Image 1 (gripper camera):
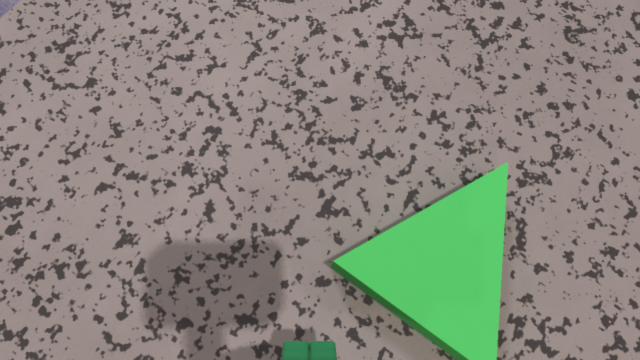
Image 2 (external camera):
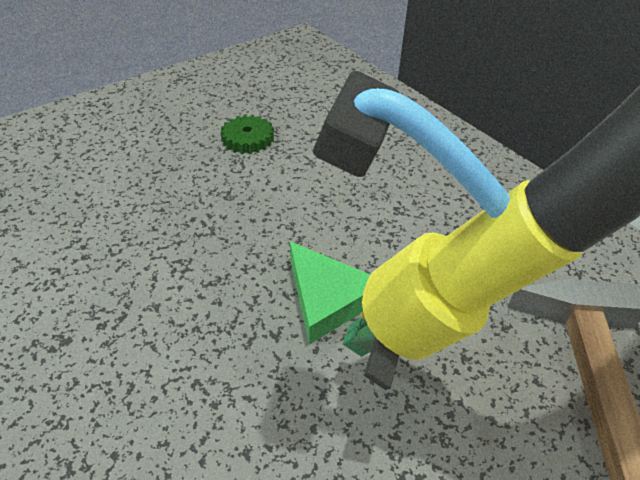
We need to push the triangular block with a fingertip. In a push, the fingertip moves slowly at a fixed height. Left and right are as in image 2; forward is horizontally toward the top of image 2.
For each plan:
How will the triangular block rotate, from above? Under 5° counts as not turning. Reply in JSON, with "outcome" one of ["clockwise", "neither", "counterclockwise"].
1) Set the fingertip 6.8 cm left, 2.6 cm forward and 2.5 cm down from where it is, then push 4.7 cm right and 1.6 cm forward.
{"outcome": "counterclockwise"}
